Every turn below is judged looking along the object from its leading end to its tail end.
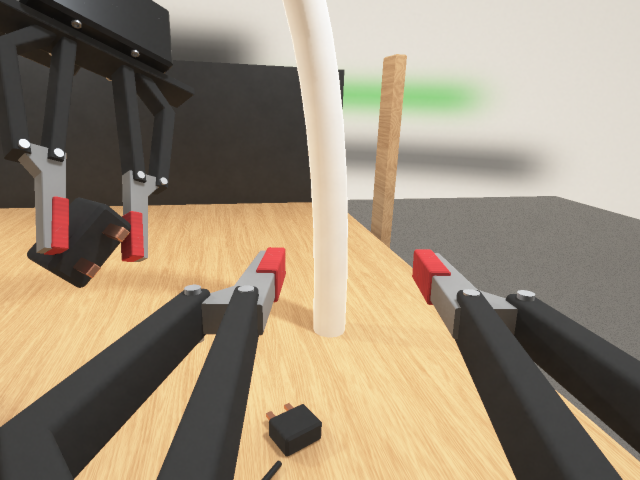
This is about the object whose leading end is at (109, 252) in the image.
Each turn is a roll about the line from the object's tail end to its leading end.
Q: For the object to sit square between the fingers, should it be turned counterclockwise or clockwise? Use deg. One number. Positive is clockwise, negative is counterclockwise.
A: -28
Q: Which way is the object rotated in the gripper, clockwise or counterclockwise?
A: Clockwise
